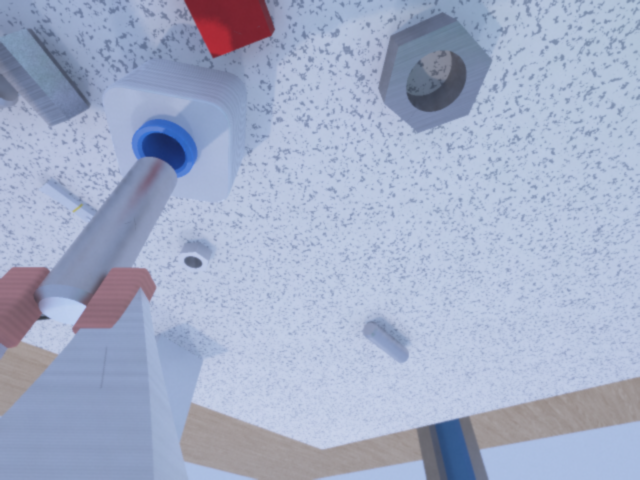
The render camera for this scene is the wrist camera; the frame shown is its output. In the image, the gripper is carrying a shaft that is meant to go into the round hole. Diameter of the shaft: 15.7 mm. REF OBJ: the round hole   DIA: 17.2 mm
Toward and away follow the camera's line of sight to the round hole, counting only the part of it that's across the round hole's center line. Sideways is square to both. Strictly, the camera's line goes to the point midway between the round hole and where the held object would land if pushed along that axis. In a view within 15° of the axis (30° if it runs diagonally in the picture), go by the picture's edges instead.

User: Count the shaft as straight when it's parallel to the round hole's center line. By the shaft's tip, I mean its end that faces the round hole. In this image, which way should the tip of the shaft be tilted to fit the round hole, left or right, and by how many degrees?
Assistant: Right, 1.8 degrees
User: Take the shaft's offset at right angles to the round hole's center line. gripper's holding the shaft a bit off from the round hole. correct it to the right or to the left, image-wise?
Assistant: to the left
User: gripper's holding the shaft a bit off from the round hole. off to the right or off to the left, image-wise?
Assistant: to the right
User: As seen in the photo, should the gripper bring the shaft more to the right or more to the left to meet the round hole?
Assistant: It should bring it more to the left.
